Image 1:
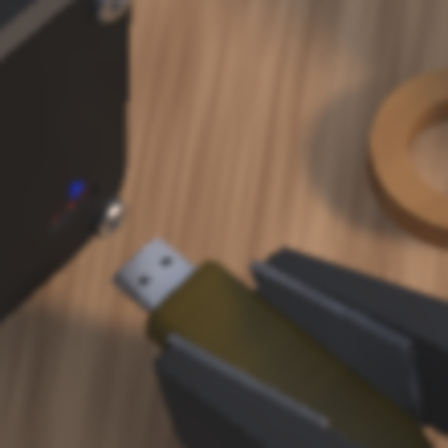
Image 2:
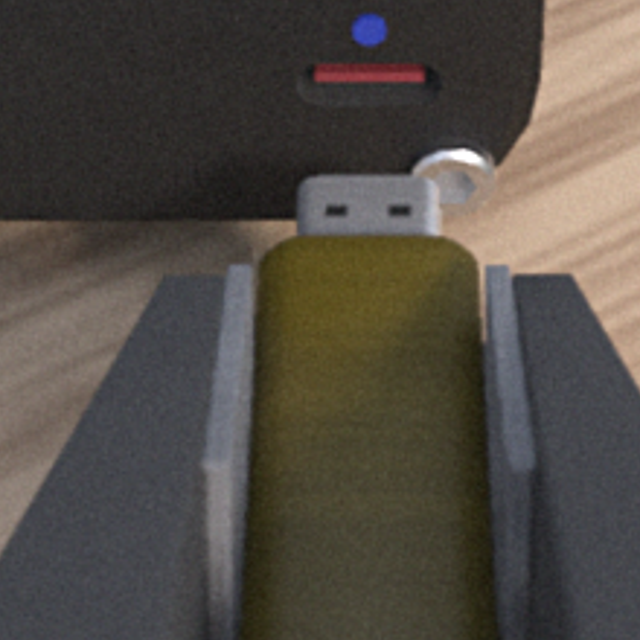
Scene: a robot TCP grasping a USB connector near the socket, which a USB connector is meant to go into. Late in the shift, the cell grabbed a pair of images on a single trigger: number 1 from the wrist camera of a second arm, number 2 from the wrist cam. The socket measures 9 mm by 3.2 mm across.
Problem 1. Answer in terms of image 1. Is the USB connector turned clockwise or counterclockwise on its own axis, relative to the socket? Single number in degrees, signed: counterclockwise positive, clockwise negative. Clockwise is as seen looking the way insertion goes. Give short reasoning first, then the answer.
Across its tip, its midline runs from [110, 281] to [158, 238]
Matched to the socket, that would run from [110, 281] to [158, 238]
So it's rolled about 0°
Answer: 0
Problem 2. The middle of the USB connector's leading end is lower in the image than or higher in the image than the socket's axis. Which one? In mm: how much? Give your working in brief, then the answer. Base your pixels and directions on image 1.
Tip at [134, 260], socket at [74, 209]
Gap along the axis ≈ 9.8 mm
Pushed straight in, it lands at [74, 211]
Its miss has a component of 1.3 px down in the image
Scale that way ≈ 8.51 px/mm
Offset = 1.3 / 8.51 = 0.2 mm
Answer: 0.2 mm lower
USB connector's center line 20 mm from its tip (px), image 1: [261, 362]
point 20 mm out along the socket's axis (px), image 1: [198, 310]
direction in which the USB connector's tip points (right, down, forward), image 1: [-0.72, -0.62, 0.30]
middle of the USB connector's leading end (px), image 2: [368, 190]
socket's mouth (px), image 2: [369, 85]
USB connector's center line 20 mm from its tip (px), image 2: [368, 435]
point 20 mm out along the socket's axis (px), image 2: [369, 305]
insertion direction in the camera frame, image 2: [0.00, -0.59, 0.81]
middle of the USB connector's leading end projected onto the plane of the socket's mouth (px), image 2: [368, 88]
